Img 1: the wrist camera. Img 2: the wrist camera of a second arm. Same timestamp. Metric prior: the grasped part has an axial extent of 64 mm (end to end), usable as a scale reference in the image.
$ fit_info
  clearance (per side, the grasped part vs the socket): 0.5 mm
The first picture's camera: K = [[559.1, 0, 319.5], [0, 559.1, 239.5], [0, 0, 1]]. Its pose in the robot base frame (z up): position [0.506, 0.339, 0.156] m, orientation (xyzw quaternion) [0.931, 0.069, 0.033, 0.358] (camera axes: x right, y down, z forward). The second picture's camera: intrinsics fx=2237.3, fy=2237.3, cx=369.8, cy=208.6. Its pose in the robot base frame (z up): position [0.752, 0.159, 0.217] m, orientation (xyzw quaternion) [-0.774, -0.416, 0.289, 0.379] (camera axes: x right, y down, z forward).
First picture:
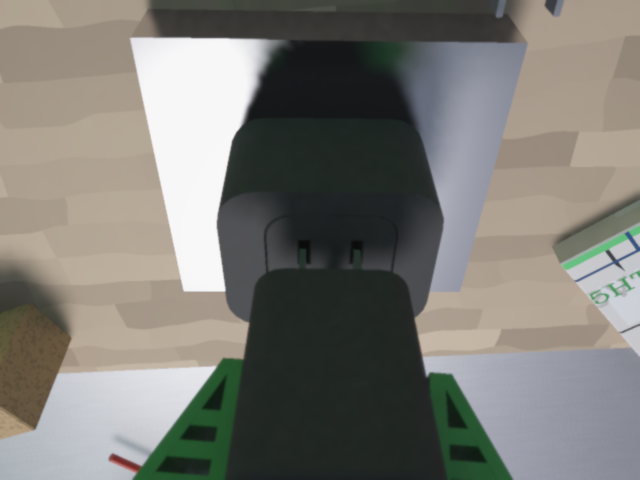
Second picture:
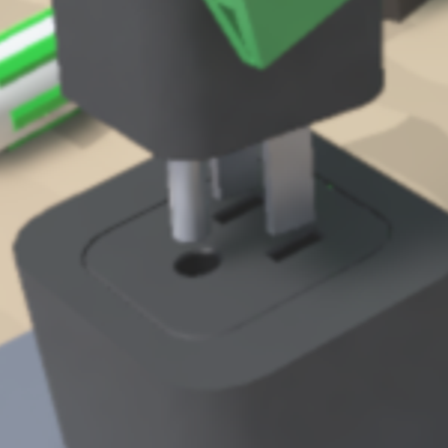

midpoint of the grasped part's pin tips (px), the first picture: (328, 276)
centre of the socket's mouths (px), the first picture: (329, 267)
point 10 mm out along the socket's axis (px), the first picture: (330, 297)
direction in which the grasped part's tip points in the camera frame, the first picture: [0.00, -0.56, 0.83]
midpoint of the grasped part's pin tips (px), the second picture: (230, 222)
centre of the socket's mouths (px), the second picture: (235, 243)
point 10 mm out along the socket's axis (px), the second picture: (222, 178)
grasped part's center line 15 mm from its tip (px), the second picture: (223, 117)
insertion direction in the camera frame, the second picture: [0.13, 0.83, 0.55]
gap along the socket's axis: 3.0 mm
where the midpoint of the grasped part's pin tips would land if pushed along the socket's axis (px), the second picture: (234, 241)
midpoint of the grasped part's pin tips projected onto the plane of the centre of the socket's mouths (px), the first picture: (328, 267)

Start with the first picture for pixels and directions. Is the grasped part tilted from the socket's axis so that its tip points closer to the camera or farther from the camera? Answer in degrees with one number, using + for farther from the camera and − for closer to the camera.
8

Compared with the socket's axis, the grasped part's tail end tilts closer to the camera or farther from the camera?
closer

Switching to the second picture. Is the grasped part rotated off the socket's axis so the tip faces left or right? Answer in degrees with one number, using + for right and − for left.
-7
